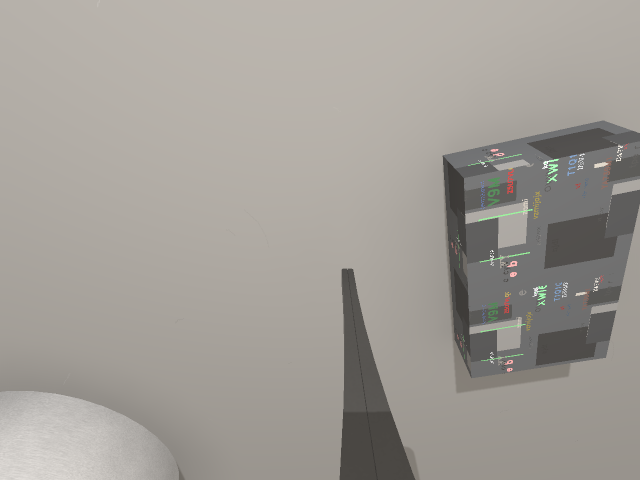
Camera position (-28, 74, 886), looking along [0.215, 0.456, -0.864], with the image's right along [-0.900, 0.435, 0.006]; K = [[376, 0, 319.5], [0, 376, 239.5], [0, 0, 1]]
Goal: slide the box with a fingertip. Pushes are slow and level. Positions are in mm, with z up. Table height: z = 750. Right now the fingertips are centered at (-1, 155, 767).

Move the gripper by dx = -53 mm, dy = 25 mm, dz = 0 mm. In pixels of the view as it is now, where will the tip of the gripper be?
(498, 271)

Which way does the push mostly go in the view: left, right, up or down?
right

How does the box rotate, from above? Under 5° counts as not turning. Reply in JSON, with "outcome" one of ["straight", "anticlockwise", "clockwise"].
{"outcome": "straight"}

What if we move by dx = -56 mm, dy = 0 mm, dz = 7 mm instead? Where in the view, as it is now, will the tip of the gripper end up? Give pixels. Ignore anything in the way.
(501, 225)

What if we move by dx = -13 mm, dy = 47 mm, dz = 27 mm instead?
(435, 396)

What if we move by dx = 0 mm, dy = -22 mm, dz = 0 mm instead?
(321, 227)

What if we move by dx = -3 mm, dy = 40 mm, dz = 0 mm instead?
(390, 338)

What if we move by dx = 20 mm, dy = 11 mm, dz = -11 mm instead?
(312, 294)

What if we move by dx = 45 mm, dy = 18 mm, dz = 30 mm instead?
(258, 402)
